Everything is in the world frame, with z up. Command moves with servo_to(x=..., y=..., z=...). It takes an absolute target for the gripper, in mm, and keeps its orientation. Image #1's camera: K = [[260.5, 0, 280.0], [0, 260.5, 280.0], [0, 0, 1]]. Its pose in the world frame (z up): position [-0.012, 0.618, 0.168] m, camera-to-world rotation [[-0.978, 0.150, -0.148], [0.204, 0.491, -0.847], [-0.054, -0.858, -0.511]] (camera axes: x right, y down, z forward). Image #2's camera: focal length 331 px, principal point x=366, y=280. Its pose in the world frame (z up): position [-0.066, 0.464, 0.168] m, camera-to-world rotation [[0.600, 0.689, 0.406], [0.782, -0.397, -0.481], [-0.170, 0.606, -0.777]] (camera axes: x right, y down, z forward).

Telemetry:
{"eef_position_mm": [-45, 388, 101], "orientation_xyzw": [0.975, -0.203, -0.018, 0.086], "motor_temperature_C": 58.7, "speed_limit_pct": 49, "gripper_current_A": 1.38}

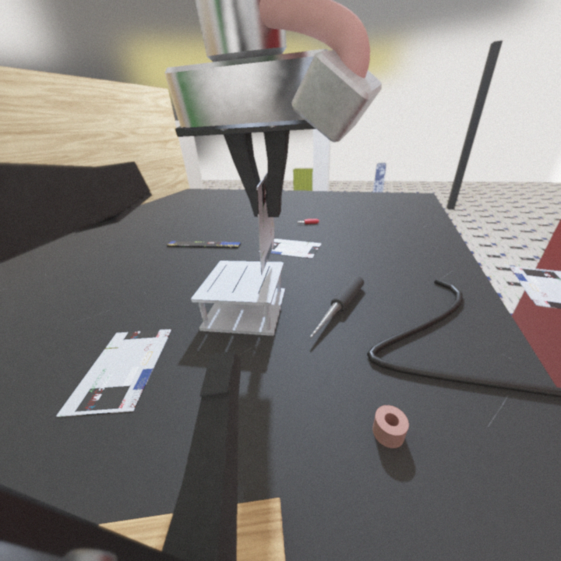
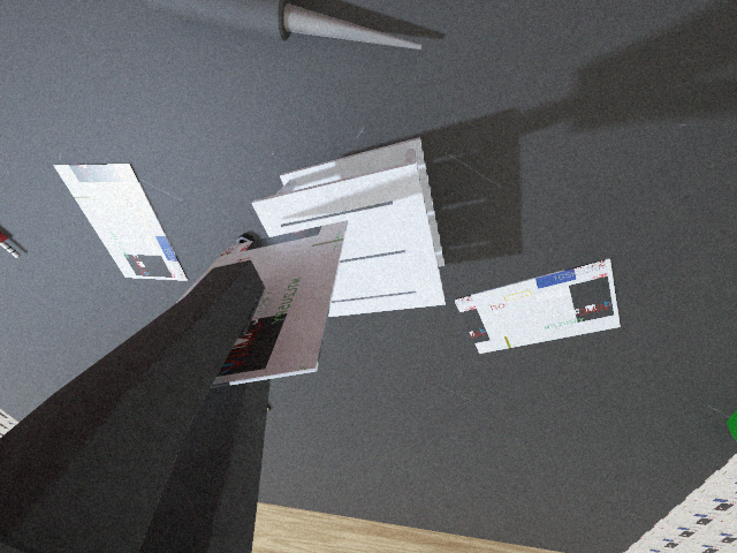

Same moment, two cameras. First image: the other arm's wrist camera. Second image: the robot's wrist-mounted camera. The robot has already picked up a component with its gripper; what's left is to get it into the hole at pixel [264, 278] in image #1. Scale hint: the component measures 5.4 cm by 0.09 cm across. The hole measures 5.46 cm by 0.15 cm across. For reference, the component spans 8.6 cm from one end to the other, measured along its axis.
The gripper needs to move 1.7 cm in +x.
servo_to(x=-28, y=388, z=101)
